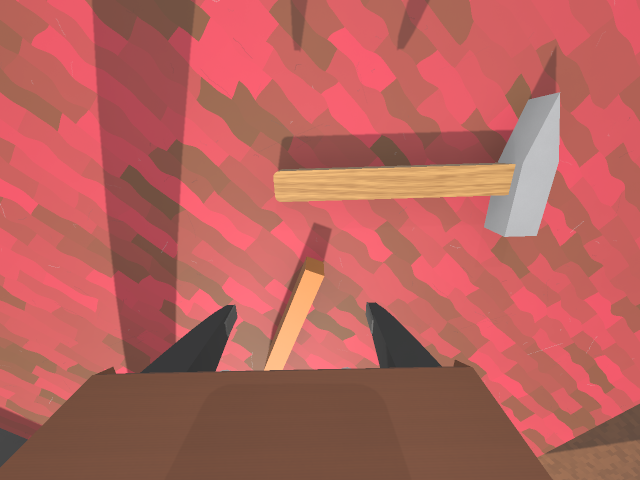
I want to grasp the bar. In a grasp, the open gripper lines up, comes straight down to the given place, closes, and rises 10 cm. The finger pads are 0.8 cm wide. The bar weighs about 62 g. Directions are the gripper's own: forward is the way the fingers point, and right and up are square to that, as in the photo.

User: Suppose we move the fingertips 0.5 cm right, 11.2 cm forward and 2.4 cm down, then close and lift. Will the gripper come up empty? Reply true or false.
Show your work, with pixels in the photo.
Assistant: Open fingertips: [279, 260] and [348, 259]
Their height above the table: 0.4 cm
Way in: clear.
The fingers overlap it by 2.4 cm from their tips.
Width at the pads: 1.9 cm
Once gripped, the pads press on it about 10° from head-on.
Weight: about 62 g
Center of mass: [292, 317], 6.4 cm horizontally from the middle of where it's gripped
The pads can hold that.
Answer: false
